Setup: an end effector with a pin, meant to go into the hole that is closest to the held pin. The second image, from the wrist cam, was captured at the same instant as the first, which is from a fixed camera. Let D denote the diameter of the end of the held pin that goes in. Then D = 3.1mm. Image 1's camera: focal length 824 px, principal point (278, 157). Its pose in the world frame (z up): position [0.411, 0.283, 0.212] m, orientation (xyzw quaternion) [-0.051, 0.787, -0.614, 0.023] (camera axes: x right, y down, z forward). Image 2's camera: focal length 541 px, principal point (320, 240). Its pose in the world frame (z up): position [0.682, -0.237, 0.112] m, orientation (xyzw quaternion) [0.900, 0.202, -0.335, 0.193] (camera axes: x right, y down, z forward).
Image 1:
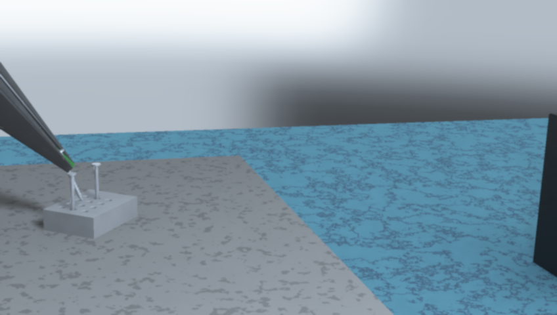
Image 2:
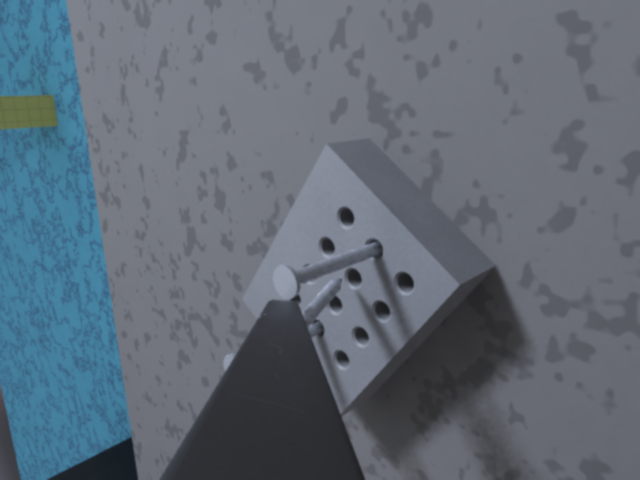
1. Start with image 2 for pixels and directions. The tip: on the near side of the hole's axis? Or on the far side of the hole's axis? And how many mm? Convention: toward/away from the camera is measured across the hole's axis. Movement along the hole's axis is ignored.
far side, 0.4 mm
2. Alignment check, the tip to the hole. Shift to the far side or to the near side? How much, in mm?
near side, 0.4 mm
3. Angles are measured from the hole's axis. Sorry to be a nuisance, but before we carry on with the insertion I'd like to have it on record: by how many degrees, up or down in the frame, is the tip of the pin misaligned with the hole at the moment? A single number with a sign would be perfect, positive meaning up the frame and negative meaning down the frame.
+13°
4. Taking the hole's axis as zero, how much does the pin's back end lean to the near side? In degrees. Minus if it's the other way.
18
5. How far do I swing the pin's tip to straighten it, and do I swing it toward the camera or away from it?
18°, toward the camera
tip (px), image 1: (82, 201)
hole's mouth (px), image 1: (81, 205)
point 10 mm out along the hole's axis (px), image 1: (80, 193)
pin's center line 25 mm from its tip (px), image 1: (69, 172)
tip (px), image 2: (341, 278)
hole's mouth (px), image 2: (353, 278)
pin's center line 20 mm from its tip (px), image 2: (309, 314)
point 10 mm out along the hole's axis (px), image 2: (325, 289)
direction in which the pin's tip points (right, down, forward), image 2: [0.36, -0.31, 0.88]
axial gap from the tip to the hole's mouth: 3.4 mm
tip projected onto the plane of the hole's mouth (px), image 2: (350, 274)
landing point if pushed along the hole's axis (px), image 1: (82, 205)
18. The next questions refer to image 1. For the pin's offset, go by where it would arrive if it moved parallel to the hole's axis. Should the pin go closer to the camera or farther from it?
Farther
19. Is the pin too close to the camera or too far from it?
Too close
